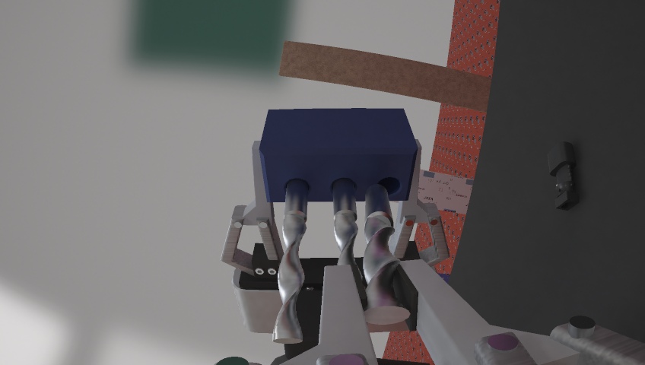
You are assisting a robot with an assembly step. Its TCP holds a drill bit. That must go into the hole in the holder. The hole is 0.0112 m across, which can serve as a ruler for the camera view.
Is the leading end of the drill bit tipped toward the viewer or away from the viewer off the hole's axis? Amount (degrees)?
away, 29°
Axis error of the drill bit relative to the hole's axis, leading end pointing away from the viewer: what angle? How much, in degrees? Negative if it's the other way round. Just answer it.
+29
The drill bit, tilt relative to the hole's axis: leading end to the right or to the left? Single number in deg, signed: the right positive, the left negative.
0
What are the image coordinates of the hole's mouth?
(388, 187)
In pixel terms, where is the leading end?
(376, 194)
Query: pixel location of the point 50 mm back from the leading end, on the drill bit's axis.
(379, 229)
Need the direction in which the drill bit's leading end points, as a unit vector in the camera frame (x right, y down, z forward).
[0.12, -0.21, 0.97]
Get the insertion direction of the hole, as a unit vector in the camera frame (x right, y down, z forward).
[0.00, -0.65, 0.76]
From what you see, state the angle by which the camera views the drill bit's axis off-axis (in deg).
14°
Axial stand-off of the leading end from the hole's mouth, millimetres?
4.4 mm
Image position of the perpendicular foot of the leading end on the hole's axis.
(390, 193)
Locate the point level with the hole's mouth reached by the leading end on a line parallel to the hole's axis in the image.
(375, 187)
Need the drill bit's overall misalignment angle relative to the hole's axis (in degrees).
29°
